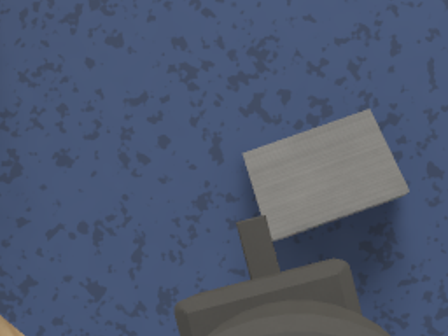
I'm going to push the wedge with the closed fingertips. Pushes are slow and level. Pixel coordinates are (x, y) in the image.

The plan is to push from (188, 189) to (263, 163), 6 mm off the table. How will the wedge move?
It slides, and turns clockwise by about 10° (seen from above).
